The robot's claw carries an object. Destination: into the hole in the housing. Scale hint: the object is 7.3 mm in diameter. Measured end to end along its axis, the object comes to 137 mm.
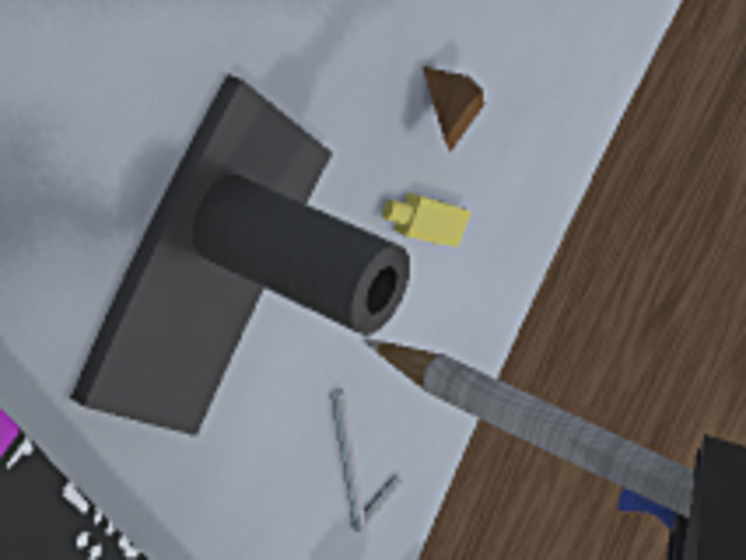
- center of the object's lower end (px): (363, 339)
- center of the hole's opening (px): (381, 290)
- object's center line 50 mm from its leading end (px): (641, 470)
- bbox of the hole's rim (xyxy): [366, 266, 396, 314]
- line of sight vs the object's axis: 61°
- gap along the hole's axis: 2 mm
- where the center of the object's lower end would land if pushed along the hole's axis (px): (356, 335)
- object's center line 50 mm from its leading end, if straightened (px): (641, 470)
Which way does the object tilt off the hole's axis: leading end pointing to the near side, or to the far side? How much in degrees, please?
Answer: 0°
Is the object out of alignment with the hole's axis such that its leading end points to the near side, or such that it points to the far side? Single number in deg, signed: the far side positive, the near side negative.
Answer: 0
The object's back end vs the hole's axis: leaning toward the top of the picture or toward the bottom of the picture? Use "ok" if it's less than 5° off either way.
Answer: ok
